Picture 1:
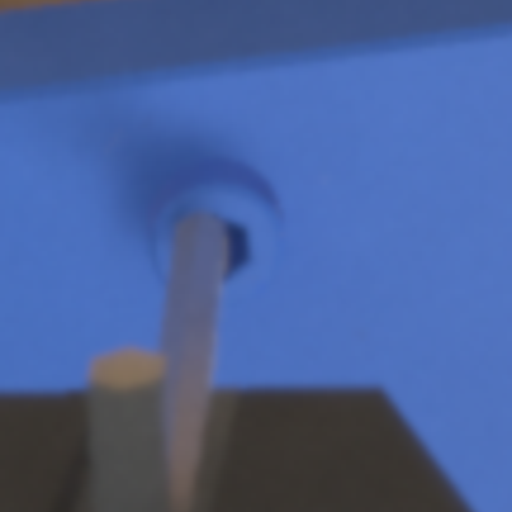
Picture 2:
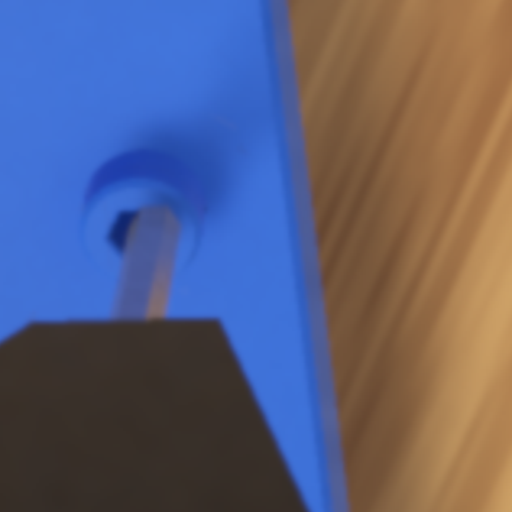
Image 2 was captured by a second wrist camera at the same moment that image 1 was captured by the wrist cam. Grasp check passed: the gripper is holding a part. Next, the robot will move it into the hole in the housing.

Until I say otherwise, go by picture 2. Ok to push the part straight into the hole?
No. Swing the part's back end 4.6° away from the viewer, pivoting on its tip. Turn it 4.5° anticlockwise, as seen from its back end. Move the part 0.9 mm to the left and 1.1 mm away from the viewer. Then push it straight in.
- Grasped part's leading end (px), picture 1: (201, 234)
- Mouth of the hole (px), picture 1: (217, 249)
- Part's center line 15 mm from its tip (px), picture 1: (185, 364)
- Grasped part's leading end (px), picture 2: (155, 225)
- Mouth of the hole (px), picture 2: (139, 235)
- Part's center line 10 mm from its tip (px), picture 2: (139, 304)
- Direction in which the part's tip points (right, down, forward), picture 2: [-0.01, -0.24, 0.97]
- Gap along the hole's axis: 0.3 mm
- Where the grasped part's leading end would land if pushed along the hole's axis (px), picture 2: (156, 223)
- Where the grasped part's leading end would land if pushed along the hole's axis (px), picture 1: (201, 232)

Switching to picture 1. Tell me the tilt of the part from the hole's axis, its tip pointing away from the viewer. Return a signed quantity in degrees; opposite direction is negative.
-0.2
